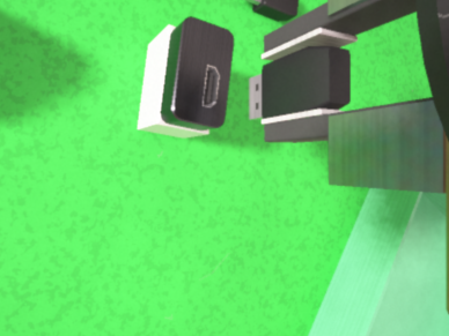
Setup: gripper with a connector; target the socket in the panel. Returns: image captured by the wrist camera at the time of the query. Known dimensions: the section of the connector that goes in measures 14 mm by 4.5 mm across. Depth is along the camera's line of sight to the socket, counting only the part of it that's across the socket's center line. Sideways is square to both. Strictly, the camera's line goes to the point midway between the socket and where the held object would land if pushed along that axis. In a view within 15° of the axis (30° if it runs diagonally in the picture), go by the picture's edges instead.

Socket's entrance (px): (211, 87)
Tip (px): (254, 99)
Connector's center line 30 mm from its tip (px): (332, 77)
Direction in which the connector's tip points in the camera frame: [-0.39, 0.00, 0.92]

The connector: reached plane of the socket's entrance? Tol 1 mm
No
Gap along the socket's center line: 12 mm
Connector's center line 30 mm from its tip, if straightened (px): (332, 77)
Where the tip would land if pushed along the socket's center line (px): (233, 105)

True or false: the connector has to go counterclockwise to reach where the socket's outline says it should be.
False.

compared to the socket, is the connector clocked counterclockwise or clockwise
counterclockwise

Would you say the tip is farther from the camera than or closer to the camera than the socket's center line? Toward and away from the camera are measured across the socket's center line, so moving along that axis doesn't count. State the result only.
Farther

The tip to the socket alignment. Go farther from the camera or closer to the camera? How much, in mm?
Closer, 7 mm
